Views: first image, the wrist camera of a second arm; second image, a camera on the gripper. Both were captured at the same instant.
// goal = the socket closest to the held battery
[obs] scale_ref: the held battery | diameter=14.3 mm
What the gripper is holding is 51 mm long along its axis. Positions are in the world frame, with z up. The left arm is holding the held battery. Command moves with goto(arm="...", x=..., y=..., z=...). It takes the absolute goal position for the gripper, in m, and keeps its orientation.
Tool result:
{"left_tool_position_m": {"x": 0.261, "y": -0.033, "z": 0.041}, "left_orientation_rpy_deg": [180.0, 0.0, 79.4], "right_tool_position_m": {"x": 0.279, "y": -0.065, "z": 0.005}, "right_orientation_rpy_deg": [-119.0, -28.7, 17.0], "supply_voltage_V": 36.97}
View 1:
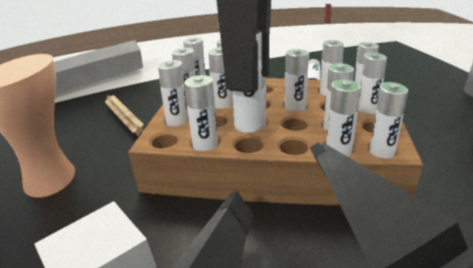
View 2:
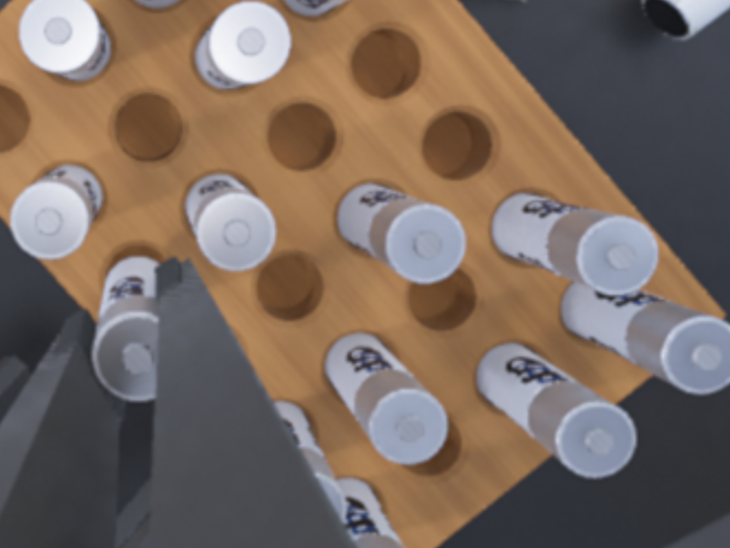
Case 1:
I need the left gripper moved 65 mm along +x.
goto(arm="left", x=0.326, y=-0.033, z=0.041)
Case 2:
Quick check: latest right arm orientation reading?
[-119.0, -28.7, 17.0]
